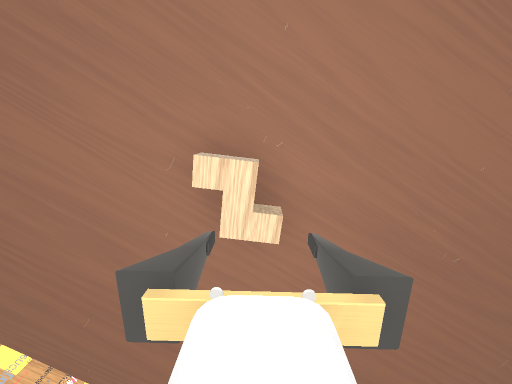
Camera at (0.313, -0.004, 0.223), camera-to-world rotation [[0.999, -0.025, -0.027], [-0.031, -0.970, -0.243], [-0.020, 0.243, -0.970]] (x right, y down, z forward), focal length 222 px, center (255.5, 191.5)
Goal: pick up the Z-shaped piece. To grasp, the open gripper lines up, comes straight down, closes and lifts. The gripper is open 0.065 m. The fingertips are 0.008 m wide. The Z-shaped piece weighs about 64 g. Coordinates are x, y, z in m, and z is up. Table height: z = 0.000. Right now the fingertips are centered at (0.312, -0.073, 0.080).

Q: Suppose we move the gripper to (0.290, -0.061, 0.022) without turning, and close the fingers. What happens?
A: It's held firmly, and lifts cleanly.

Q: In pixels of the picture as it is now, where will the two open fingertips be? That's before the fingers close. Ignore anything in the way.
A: (204, 198) and (272, 199)

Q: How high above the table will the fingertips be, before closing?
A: 0.022 m

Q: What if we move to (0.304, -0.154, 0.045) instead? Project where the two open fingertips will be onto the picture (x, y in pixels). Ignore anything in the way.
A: (220, 299) and (289, 301)

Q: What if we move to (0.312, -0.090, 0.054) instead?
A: (222, 241) and (300, 243)

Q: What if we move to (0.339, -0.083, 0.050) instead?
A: (255, 231) and (333, 232)

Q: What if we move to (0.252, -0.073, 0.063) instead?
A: (144, 228) and (226, 229)
